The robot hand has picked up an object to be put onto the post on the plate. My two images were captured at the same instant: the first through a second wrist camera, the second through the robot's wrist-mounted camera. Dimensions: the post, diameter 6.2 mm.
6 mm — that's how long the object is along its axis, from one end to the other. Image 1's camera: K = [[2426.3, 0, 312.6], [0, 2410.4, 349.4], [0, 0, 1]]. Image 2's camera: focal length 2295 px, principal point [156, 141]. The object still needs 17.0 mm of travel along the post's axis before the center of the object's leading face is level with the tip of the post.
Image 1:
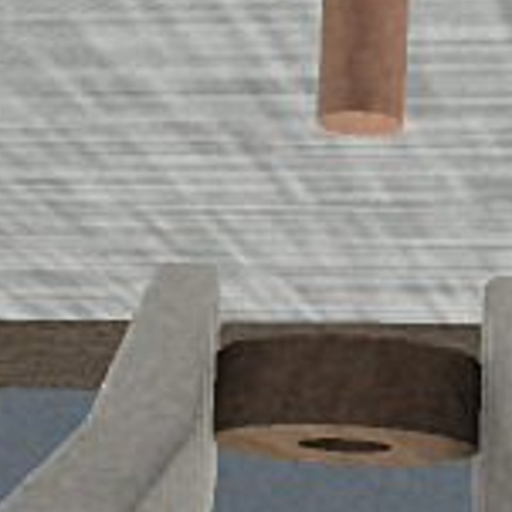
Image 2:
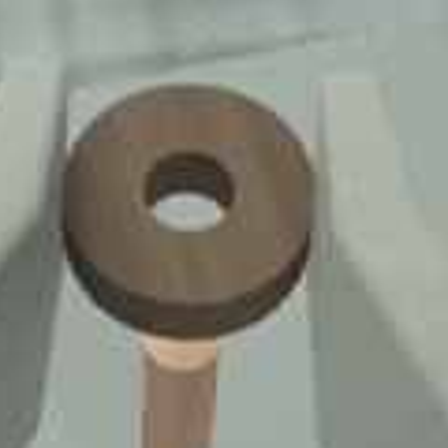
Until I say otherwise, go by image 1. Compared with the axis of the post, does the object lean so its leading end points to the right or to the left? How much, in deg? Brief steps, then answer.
Leading end at [349, 358]
10 mm back along its center line: [342, 500]
If it were straight, that would be at [342, 500]
The difference has a component of 0.3 px to the left
At about 14.55 px/mm, that's 0.3 / 14.55 = 0.0 mm
Its tail end leans asin(0.0 / 10) = 0° that way
Answer: 0 degrees
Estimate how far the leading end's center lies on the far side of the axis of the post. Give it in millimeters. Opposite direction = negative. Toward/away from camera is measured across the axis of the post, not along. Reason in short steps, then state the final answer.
Image 1: leading end at [349, 358], post at [359, 124]
Image 2: leading end at [187, 232], post at [182, 336]
Let g be the gap along the axis, d the offset away from image 1's camera, and s the offset to the right in image 1
s ≈ 0.0 mm
In image 1 it looks 16.3 mm out along the axis: 0.96 g + 0.27 d = 16.3
In image 2 it looks 7.7 mm out along the axis: 0.45 g + 0.89 d = 7.7
Solving: g = 17.0 mm, d = 0.1 mm
Answer: 0.1
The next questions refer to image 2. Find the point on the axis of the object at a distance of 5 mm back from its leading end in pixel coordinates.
[188, 198]
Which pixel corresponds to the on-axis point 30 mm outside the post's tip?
[191, 140]
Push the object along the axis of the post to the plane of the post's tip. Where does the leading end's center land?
[182, 335]
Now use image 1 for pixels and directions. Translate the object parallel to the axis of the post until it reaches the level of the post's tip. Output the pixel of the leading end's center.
[360, 124]
